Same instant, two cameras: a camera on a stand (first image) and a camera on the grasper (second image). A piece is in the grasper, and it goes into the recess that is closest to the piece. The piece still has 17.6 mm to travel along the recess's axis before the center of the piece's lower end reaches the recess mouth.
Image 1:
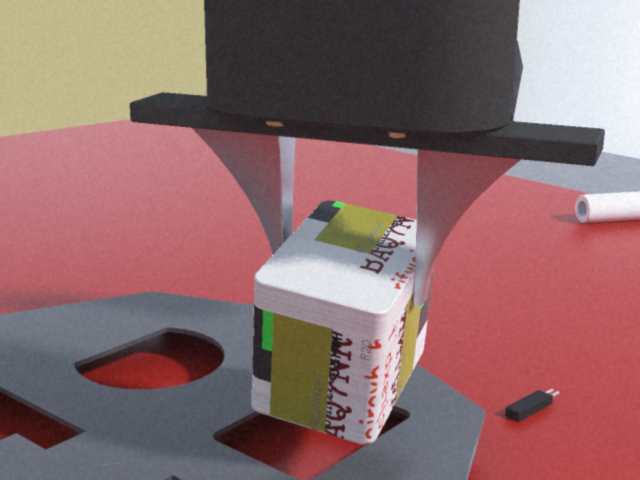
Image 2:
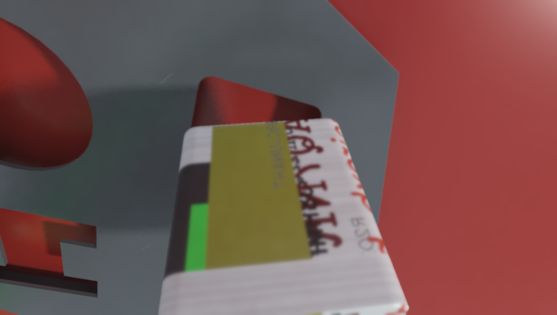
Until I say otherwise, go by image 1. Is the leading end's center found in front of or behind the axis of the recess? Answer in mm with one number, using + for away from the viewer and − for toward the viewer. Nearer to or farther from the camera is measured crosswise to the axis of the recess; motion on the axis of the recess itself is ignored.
-1

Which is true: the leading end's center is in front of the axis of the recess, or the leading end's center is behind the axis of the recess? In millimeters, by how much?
1 mm in front

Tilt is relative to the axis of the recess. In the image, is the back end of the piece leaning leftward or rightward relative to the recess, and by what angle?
Rightward, 2°

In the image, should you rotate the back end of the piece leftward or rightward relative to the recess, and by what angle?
Leftward, 2°

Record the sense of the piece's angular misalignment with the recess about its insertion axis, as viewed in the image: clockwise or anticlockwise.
anticlockwise

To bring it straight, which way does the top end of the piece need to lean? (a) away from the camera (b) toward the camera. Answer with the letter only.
a

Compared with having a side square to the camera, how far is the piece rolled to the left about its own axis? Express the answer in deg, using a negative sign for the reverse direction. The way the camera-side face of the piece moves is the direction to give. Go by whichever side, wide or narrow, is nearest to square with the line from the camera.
18
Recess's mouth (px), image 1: (314, 424)
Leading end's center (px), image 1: (341, 376)
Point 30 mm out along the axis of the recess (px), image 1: (316, 336)
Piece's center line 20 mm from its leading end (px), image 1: (345, 322)
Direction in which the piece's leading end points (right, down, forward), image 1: [-0.05, 0.87, 0.49]
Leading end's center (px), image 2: (264, 191)
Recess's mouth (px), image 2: (243, 161)
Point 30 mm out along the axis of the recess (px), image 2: (234, 226)
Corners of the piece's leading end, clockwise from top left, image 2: (181, 126), (340, 116), (318, 232), (212, 242)
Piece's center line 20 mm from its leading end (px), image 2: (271, 252)
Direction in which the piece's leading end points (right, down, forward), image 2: [-0.11, -0.71, 0.70]
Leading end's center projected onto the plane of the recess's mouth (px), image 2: (266, 157)
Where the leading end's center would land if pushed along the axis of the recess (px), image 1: (339, 427)
